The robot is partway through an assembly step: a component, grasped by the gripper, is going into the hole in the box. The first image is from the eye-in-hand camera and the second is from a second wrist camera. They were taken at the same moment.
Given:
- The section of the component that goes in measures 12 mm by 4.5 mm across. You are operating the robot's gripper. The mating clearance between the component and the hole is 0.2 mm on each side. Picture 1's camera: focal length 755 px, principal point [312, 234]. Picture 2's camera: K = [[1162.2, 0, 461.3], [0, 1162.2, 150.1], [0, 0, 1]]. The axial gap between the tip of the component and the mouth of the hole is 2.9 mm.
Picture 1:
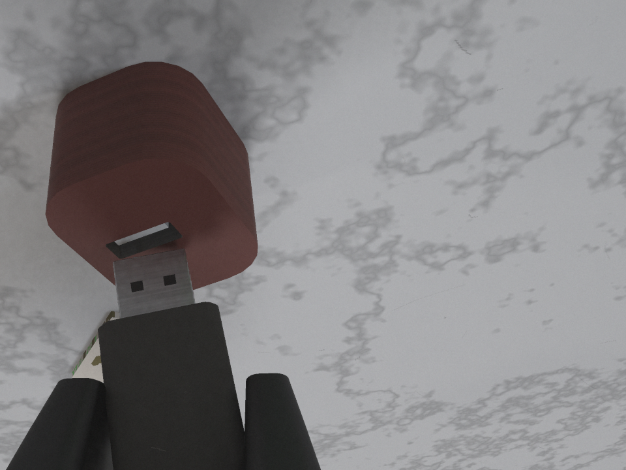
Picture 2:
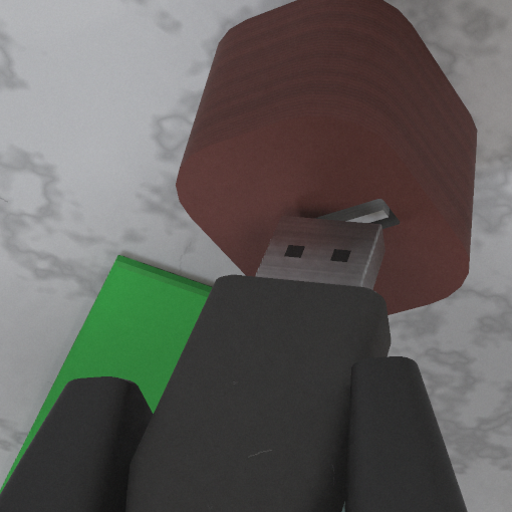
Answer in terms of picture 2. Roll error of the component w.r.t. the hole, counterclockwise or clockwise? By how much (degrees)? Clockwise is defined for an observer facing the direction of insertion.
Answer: Clockwise, 23°
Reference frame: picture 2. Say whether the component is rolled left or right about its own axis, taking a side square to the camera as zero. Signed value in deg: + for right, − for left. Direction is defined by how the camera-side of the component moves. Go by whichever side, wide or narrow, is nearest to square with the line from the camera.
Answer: -22
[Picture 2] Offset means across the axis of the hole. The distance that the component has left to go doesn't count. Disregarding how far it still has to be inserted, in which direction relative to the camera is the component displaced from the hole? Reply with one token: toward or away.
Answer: toward
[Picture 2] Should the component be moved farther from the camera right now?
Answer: Yes
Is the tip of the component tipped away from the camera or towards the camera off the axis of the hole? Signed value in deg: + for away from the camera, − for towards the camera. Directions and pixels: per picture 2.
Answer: 3
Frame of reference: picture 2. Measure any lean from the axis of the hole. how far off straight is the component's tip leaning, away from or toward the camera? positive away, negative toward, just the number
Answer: +3°
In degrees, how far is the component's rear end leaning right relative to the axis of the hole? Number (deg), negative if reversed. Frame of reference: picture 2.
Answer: -8
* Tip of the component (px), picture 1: [150, 260]
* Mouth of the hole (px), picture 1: [144, 240]
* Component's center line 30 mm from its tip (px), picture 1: [178, 431]
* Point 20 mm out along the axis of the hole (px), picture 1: [143, 344]
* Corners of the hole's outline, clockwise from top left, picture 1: [104, 244], [169, 221], [183, 237], [120, 259]
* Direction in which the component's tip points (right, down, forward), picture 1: [-0.25, -0.82, 0.51]
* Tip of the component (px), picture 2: [333, 232]
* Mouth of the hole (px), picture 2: [345, 224]
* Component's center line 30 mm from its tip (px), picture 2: [252, 448]
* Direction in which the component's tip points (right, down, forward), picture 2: [0.18, -0.64, 0.75]
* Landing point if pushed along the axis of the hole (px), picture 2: [336, 214]
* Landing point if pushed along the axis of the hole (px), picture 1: [150, 247]
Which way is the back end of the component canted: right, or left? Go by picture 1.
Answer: It's canted right.
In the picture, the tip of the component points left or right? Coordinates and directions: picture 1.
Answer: left
